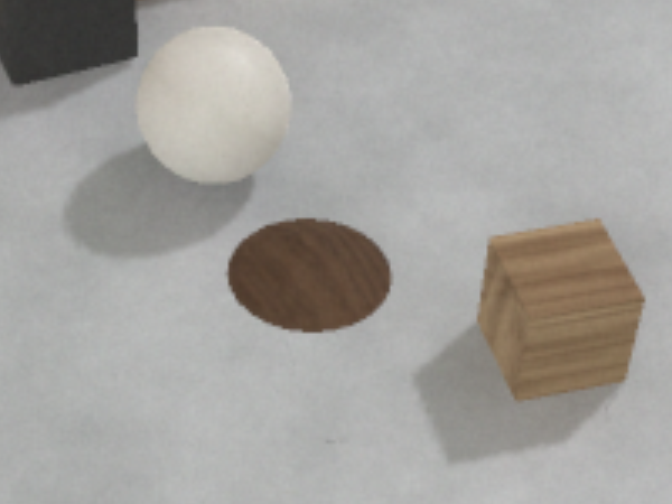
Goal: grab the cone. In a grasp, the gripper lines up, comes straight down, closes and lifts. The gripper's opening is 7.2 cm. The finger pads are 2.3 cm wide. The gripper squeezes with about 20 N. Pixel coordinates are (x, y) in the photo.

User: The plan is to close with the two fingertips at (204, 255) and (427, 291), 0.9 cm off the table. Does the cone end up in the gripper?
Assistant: No
